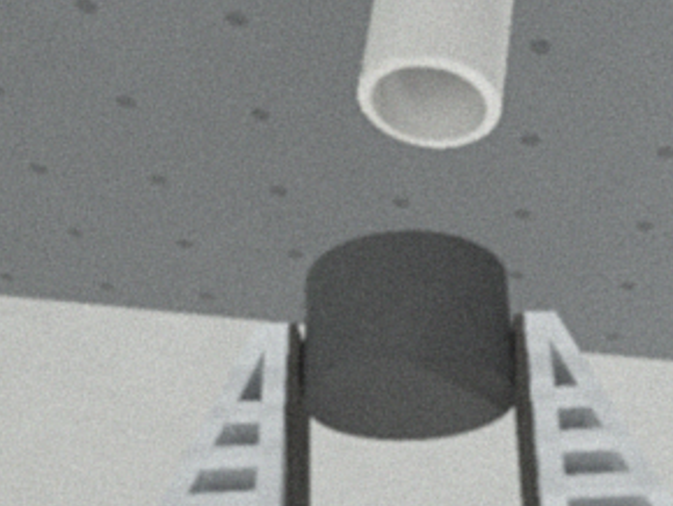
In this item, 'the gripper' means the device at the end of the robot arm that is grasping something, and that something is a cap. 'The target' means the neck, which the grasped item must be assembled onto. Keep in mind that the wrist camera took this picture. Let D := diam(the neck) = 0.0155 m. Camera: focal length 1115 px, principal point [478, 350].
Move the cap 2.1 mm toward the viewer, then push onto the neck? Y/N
No. Swing the cap's tail end 9° to the left, pivoting on its leading end. Then make that move, and slide it straight on.
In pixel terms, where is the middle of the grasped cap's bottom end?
[407, 281]
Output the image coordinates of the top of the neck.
[428, 105]
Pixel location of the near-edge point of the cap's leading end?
[414, 228]
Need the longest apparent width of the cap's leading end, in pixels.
202
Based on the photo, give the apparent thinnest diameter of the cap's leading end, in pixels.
99
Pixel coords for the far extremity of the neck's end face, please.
[422, 147]
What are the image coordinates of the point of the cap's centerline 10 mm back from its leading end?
[409, 371]
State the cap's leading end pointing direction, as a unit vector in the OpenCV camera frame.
[-0.06, -0.90, 0.43]
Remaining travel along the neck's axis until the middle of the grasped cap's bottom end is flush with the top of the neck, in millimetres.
20.8 mm
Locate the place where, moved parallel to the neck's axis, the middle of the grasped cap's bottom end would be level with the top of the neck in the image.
[430, 117]
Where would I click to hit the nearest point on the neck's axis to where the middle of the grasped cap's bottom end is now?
[404, 271]
